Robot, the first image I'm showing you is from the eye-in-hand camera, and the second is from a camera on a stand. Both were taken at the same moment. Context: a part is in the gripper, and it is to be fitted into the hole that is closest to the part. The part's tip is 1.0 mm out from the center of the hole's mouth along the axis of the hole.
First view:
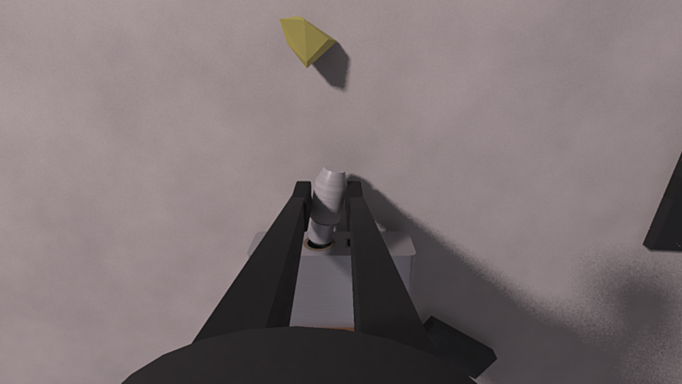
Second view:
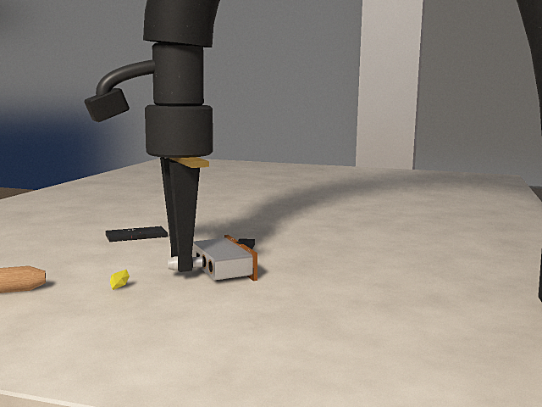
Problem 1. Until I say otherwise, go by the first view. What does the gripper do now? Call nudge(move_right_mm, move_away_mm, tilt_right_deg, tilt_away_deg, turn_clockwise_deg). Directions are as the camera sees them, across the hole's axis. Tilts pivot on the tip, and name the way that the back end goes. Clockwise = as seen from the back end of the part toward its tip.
nudge(0.0, -0.2, -12, 0, 0)
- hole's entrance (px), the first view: (319, 242)
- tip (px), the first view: (319, 240)
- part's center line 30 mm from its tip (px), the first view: (330, 187)
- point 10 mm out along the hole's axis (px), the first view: (318, 225)
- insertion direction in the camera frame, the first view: [0.00, 0.93, 0.37]
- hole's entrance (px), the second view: (204, 261)
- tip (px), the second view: (203, 261)
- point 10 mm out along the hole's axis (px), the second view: (195, 262)
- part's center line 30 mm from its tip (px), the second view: (176, 263)
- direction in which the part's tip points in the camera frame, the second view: [0.97, -0.04, 0.24]
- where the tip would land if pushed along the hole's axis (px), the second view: (204, 261)
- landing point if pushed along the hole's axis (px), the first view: (319, 242)
